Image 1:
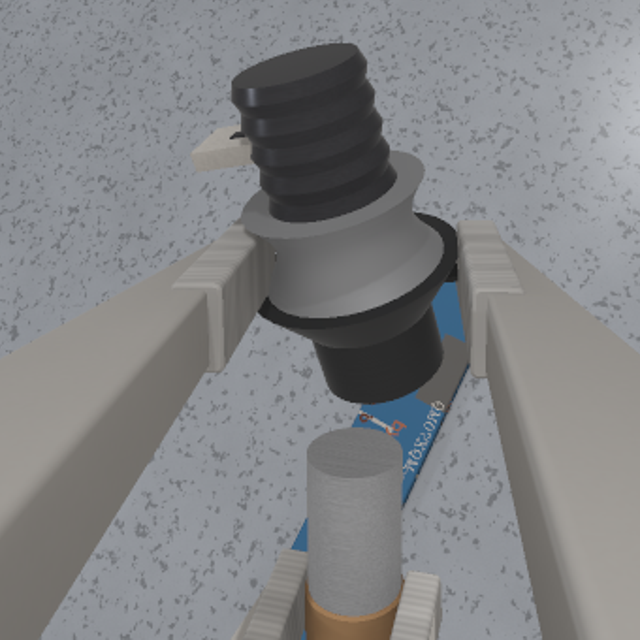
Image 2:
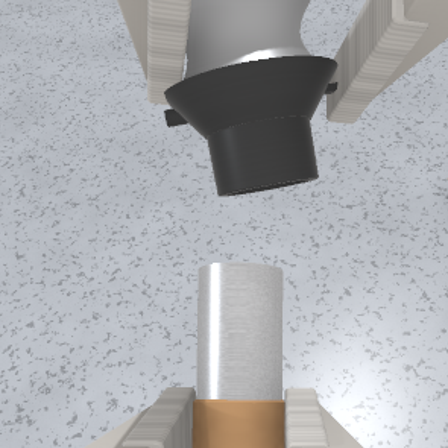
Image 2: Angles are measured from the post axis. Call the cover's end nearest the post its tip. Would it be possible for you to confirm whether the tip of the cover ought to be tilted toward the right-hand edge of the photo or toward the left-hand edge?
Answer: It ought to be tilted toward the left-hand edge.
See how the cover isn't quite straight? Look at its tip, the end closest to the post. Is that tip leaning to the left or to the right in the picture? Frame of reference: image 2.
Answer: Right
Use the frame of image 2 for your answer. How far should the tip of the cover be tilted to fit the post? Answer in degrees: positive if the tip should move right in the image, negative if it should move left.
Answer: -11°
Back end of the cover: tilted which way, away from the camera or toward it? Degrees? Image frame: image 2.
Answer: Toward the camera, 16°
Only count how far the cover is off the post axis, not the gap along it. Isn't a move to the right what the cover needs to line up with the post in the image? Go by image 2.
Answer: No
